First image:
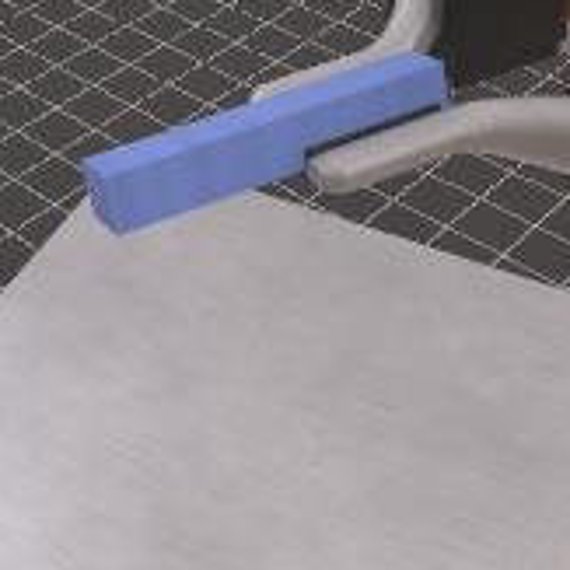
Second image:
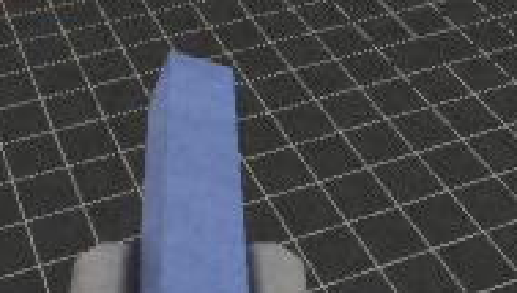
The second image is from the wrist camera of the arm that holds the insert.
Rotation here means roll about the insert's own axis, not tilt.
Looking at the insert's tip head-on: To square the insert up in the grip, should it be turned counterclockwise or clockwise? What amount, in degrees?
19° clockwise
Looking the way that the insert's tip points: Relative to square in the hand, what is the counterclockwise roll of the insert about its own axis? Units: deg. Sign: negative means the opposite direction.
-19
